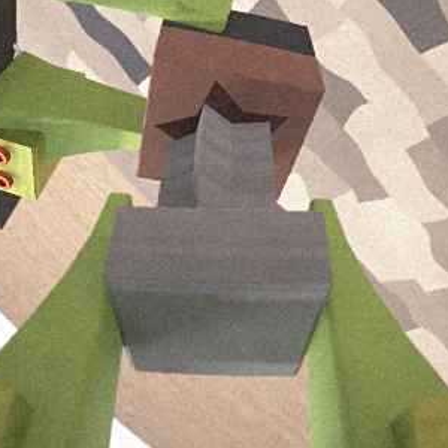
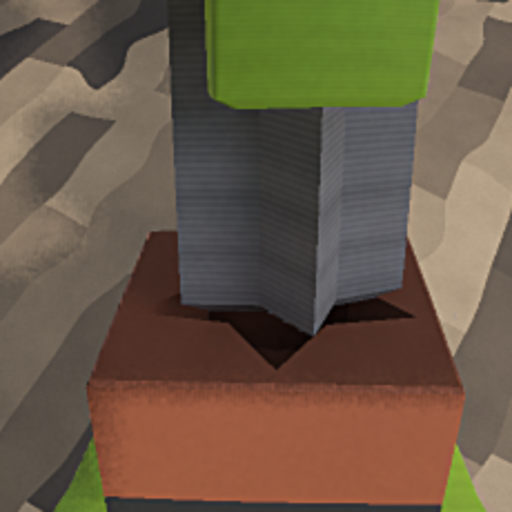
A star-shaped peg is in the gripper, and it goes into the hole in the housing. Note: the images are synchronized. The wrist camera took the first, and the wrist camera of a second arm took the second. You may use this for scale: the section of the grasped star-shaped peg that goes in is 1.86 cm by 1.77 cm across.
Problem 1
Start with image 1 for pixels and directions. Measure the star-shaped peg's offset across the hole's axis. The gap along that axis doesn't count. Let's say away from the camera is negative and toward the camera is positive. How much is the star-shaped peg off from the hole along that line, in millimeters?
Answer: -0.8 mm

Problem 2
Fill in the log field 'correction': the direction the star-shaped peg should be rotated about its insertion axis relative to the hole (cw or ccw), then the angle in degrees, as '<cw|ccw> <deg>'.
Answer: cw 11

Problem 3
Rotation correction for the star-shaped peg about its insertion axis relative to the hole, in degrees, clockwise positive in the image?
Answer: +11

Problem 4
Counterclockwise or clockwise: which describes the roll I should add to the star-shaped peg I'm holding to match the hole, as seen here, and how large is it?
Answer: Clockwise, 11°.
